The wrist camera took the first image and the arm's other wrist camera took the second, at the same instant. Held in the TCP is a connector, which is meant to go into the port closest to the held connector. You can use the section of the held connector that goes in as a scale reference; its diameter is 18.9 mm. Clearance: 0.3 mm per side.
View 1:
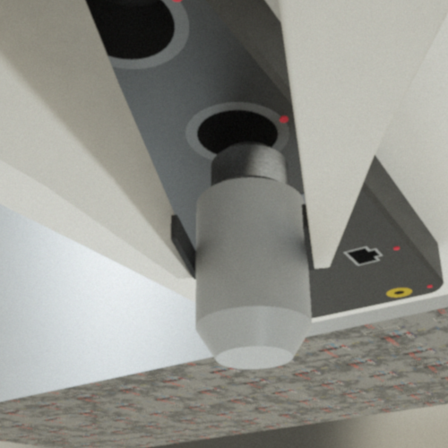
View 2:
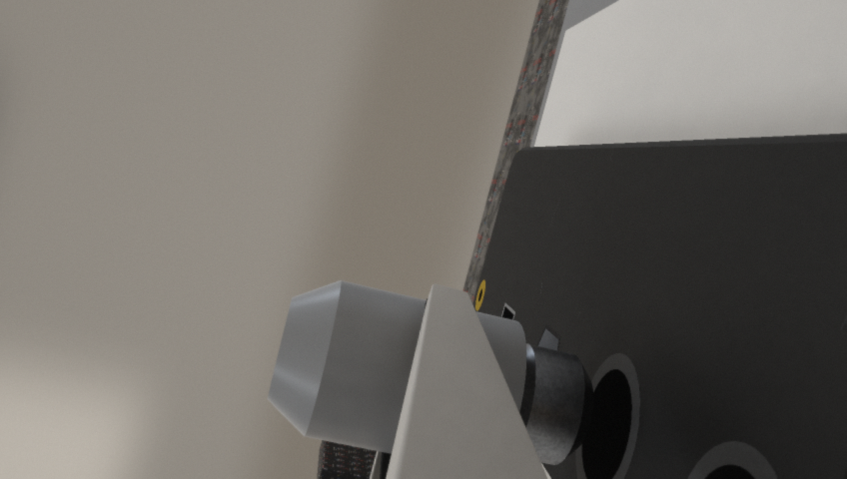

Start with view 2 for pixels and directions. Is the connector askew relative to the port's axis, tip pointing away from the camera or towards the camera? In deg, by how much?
away, 1°
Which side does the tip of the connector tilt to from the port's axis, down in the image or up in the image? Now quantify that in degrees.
up, 1°
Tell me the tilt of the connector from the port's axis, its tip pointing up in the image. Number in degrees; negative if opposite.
1
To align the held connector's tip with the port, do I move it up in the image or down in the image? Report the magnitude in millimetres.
down, 1.5 mm
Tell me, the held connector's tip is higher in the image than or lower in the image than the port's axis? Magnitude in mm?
higher, 1.5 mm
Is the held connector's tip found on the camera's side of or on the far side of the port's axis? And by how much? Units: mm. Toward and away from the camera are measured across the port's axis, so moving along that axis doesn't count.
far side, 5.3 mm
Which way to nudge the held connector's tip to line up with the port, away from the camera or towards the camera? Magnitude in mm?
towards, 5.3 mm
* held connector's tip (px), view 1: [249, 158]
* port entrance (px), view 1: [237, 135]
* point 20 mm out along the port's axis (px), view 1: [239, 208]
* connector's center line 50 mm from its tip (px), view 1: [254, 352]
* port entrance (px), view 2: [605, 427]
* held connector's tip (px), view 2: [577, 411]
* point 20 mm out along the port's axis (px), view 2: [490, 401]
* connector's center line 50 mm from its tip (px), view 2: [288, 349]
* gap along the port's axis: 3.3 mm
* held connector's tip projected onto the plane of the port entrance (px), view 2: [595, 415]
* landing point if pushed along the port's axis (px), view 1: [249, 146]
